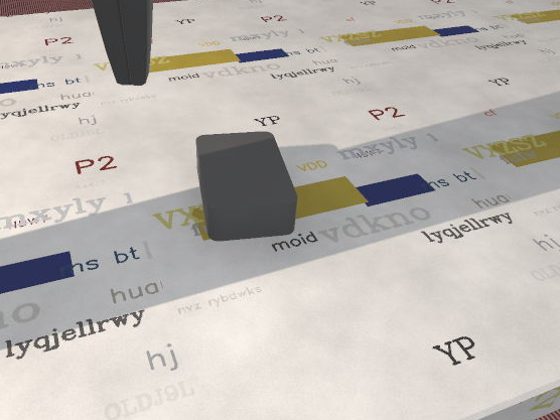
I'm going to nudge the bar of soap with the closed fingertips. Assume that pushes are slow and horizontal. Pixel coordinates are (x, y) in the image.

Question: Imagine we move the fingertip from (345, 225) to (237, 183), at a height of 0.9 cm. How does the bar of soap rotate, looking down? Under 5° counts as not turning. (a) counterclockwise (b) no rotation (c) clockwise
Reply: c
